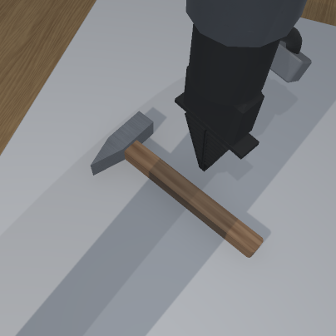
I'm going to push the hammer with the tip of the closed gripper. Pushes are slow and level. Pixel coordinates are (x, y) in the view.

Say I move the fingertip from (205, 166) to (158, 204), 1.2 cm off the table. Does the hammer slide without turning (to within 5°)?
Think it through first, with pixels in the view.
In the view, it goes mostly left.
The center of mass is at (132, 147).
The push's line passes below the center of mass.
Pushing left, below the center of mass, turns it clockwise.
Answer: No
